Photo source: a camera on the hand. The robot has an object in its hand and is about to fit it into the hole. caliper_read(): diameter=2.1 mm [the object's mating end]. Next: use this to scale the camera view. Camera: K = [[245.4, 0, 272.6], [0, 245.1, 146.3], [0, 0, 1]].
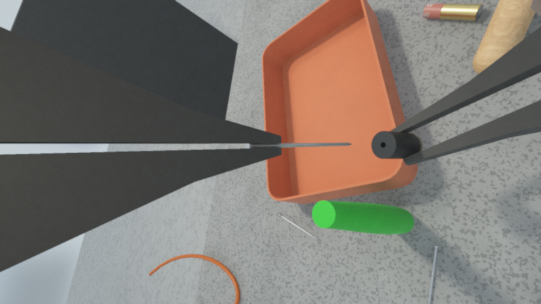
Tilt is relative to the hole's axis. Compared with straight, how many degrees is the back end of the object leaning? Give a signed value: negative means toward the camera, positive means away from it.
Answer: -2.4°
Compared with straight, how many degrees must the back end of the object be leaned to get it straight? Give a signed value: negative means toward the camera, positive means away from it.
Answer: +2.4°
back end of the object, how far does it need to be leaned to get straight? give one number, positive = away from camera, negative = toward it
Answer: +2.4°
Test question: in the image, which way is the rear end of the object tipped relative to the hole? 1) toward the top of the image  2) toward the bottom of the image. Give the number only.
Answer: 2
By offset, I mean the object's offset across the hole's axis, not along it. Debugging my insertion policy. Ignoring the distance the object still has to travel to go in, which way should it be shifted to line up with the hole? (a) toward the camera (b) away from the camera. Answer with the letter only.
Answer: a
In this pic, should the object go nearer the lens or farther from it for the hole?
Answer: Nearer
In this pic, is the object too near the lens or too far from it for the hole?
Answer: Too far
